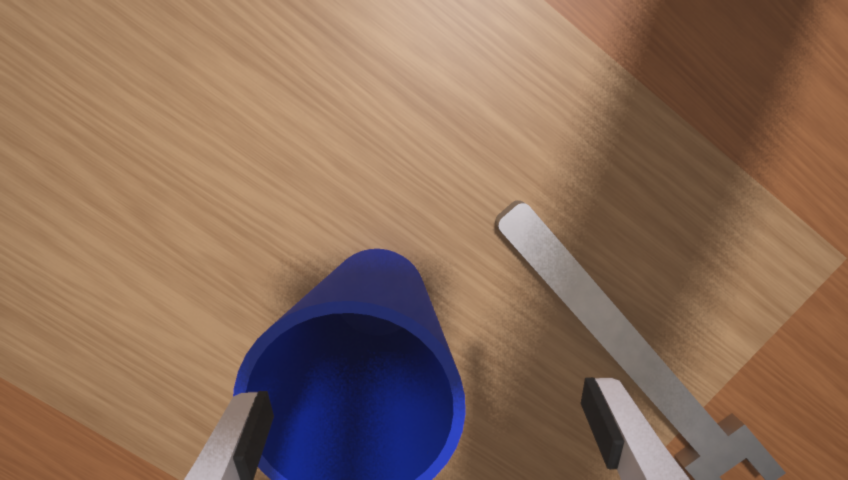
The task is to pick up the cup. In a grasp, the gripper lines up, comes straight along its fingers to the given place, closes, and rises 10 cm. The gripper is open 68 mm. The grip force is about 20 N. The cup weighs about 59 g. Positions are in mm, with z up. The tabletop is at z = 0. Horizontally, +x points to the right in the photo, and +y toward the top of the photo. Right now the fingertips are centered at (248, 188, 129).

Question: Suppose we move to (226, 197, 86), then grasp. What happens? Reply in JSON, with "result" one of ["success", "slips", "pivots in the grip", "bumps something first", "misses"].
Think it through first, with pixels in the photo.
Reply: Open fingertips: (238, 295) and (462, 286)
Their height above the table: 86 mm
Way in: clear.
The fingers overlap it by 15 mm from their tips.
They meet a corner or a slope.
That's too steep for friction to hold.
Answer: {"result": "slips"}
